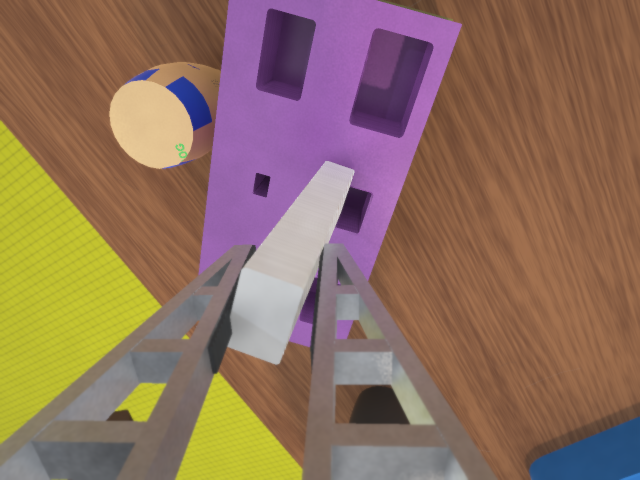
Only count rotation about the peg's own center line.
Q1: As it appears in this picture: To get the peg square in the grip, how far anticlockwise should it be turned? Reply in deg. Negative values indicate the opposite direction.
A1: 19
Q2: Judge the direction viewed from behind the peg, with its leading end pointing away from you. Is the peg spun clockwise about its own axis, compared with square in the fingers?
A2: Yes
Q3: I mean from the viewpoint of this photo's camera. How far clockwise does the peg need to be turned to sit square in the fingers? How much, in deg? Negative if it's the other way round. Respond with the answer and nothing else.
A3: -19
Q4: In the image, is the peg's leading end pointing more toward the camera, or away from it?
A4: Away
